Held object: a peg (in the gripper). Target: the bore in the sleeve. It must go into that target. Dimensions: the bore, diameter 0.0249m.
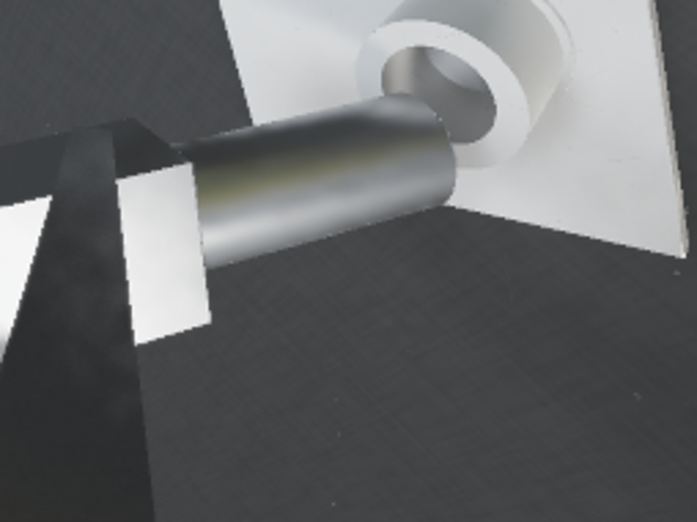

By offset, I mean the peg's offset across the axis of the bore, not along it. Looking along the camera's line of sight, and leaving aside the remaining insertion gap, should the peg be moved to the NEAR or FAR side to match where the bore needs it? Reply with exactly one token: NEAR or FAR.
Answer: NEAR
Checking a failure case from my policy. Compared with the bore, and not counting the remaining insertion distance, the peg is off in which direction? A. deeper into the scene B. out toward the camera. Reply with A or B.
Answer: A
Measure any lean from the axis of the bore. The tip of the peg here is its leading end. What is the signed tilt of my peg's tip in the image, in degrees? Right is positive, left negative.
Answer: 29°
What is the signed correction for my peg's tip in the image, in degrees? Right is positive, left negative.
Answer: -29°
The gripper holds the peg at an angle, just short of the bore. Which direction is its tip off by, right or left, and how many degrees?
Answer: Right, 29 degrees
